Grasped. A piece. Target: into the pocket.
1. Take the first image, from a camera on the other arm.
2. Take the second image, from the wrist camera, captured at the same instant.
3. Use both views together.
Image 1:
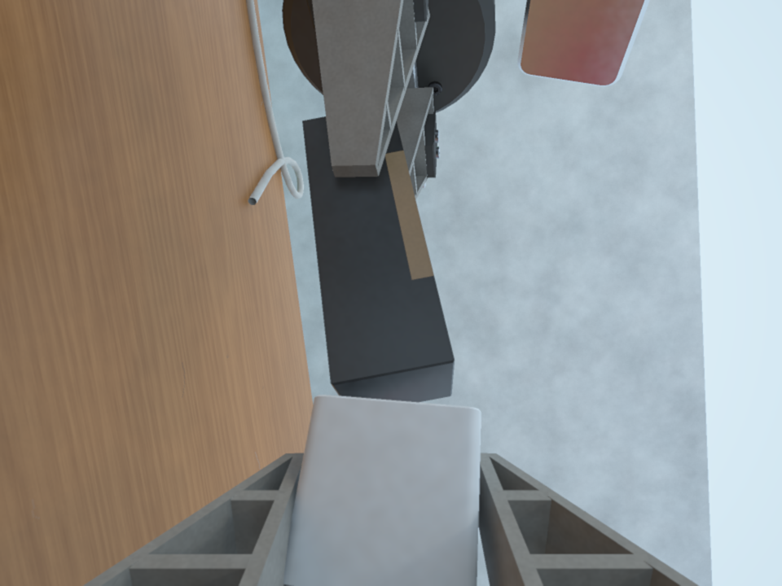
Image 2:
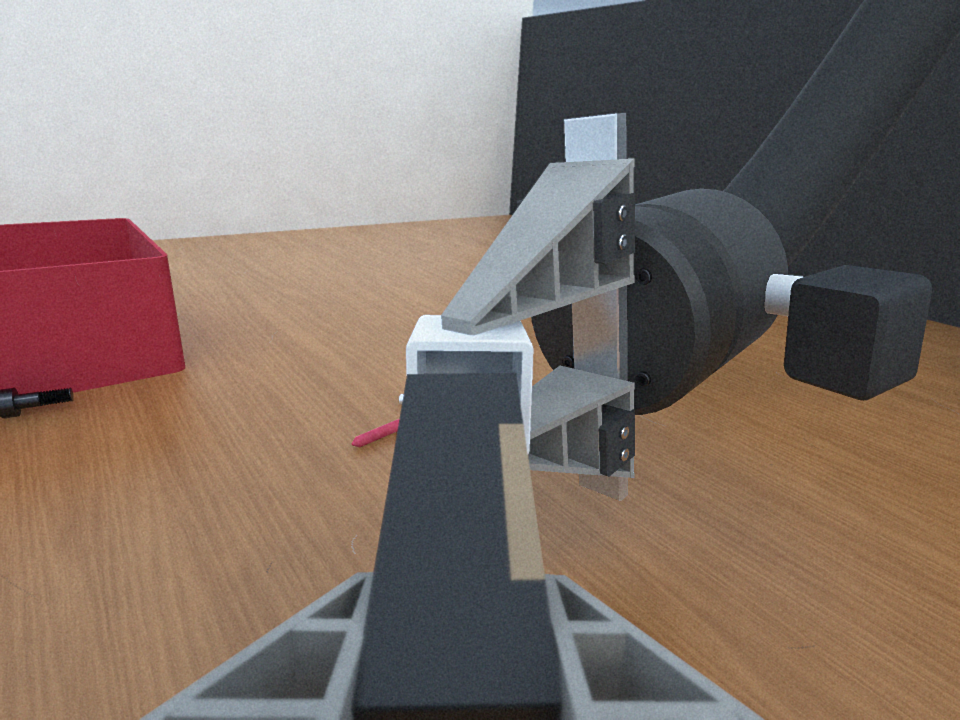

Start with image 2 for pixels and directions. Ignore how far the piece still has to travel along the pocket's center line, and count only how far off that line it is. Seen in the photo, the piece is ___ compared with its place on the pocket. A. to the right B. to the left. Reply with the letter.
B
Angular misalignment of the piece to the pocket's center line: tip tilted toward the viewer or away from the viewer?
Toward
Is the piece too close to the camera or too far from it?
Too far
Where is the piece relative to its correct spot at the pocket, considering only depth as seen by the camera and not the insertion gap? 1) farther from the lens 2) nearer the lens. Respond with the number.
1
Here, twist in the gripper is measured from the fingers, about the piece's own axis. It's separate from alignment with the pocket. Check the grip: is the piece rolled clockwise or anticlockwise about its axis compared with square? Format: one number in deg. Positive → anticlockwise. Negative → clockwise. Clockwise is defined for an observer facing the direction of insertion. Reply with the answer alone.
+2
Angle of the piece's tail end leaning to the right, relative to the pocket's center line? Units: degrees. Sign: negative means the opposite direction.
0
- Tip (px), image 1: (397, 391)
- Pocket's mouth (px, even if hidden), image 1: (402, 419)
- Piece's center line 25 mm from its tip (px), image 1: (379, 290)
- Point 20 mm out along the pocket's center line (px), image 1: (411, 329)
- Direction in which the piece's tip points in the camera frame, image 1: [0.16, 0.87, -0.47]
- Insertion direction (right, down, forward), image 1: [-0.11, 0.88, -0.46]
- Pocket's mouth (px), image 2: (469, 401)
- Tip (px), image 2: (462, 416)
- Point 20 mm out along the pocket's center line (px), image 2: (469, 431)
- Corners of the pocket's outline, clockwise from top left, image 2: (417, 350), (522, 351), (519, 449), (418, 448)
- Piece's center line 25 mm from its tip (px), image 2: (461, 492)
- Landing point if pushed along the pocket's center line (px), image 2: (462, 408)
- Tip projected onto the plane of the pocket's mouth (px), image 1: (394, 420)
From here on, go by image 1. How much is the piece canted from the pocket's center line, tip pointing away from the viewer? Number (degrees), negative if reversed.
-2
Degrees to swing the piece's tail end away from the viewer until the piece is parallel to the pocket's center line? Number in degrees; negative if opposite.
-2
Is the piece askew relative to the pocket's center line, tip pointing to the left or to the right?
Right
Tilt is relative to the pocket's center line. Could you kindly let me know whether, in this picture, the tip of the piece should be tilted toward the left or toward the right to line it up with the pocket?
The tip should be tilted toward the left.
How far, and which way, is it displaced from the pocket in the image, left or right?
2 mm left
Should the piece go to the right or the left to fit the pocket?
It should go to the right.
